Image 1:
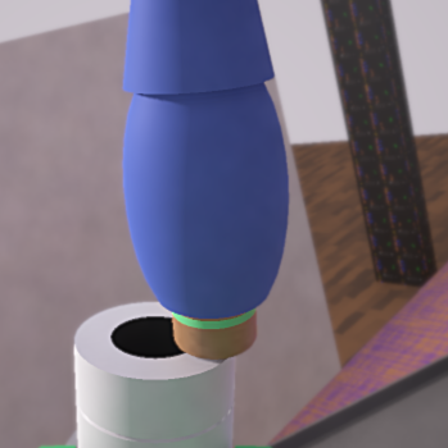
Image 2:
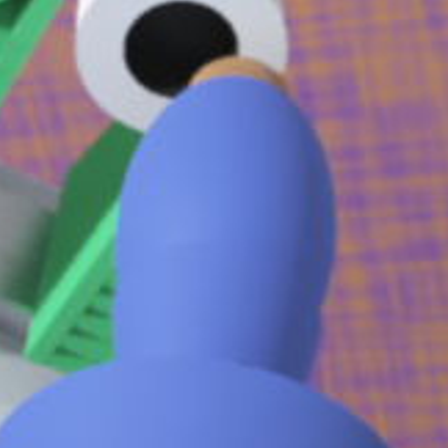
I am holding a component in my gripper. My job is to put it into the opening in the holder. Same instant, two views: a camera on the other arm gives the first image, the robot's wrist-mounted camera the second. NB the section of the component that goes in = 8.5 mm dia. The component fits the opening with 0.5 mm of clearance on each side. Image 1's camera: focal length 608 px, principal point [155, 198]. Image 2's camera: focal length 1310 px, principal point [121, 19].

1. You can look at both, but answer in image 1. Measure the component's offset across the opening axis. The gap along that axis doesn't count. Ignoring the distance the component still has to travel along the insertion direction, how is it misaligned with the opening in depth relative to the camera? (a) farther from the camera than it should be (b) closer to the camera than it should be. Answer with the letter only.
b
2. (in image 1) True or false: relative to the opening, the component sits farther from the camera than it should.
False
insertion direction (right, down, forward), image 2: [0.03, -0.49, 0.87]
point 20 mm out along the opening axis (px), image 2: [184, 202]
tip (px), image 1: [215, 337]
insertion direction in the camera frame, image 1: [0.00, 0.97, 0.26]
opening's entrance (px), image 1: [155, 335]
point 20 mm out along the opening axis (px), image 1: [155, 150]
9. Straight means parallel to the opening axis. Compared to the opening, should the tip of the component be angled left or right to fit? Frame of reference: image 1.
Left.
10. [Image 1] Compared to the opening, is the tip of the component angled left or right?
Right.
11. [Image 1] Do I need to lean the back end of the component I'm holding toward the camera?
No.
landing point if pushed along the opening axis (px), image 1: [215, 342]
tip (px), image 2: [239, 98]
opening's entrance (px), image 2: [181, 50]
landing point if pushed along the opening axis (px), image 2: [239, 94]
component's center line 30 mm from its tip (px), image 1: [195, 40]
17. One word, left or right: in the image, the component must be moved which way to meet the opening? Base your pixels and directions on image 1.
left
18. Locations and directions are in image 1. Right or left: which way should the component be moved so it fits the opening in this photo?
left
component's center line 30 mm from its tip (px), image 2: [211, 361]
